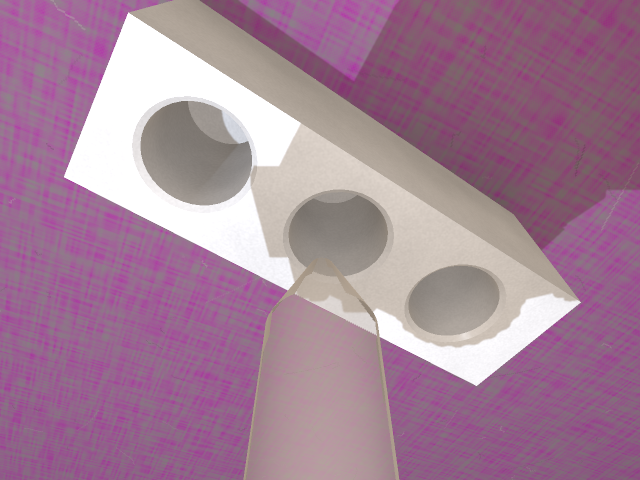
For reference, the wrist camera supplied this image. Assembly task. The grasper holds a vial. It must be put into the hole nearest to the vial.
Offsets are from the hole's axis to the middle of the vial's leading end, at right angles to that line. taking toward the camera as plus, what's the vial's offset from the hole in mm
-1.0 mm
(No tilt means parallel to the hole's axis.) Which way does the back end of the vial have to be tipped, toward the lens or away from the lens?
Toward the lens
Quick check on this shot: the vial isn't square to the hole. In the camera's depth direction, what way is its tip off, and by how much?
Toward the camera, 3.4°
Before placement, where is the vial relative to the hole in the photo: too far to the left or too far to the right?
It's too far to the left.
